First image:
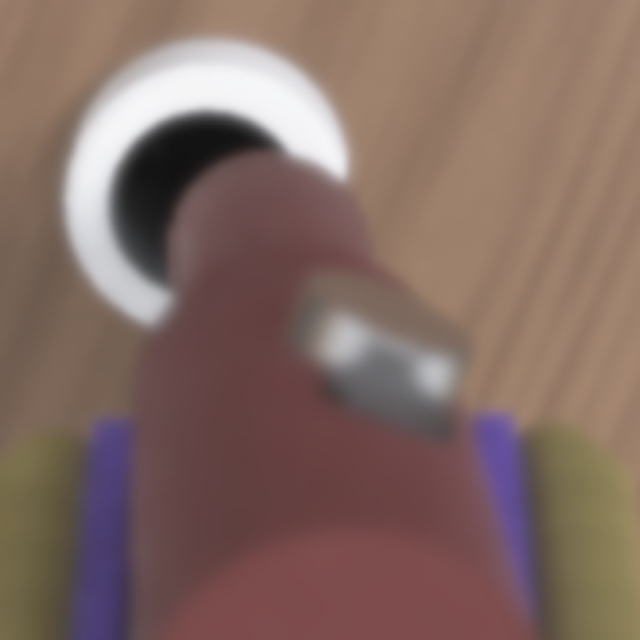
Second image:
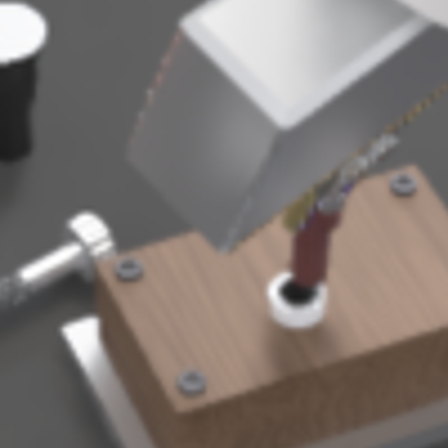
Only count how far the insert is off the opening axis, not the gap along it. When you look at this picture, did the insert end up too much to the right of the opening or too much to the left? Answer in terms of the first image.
right
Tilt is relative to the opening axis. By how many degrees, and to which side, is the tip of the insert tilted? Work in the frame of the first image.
4° to the left
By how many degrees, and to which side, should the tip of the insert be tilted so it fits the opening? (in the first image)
4° to the right
